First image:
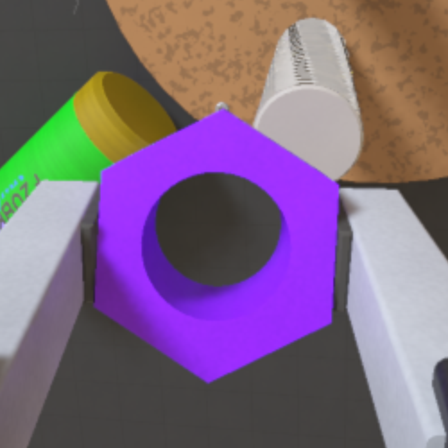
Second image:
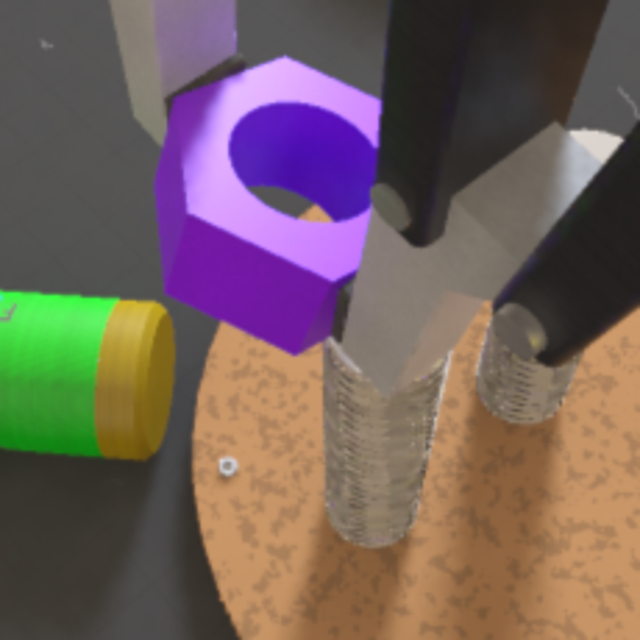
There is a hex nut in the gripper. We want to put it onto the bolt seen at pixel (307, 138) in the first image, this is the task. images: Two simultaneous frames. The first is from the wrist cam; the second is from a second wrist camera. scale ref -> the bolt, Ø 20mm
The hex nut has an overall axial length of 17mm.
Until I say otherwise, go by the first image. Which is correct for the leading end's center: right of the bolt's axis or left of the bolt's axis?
left

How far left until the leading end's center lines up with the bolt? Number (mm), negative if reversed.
-12.0

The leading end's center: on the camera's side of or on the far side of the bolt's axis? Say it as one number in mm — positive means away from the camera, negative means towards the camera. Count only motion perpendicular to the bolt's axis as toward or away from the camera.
+11.7

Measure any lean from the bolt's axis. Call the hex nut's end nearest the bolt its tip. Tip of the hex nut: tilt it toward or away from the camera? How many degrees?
Toward, 17°

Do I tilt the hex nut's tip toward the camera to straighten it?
Yes.

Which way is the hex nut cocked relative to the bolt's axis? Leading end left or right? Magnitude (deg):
left, 4°

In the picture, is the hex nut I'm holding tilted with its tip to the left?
Yes
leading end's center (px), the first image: (217, 223)
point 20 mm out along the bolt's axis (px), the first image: (305, 182)
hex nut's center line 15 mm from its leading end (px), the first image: (215, 243)
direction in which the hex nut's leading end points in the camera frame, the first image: [0.04, -0.01, 1.00]
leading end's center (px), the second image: (274, 242)
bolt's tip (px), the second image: (388, 324)
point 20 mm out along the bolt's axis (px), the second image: (396, 249)
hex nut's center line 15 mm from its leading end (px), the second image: (303, 170)
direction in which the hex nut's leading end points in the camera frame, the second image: [-0.23, 0.60, 0.77]
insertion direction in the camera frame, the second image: [0.05, 0.55, 0.84]
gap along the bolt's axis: 16.0 mm
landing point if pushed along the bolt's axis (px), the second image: (279, 300)
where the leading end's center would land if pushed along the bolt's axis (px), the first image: (230, 184)
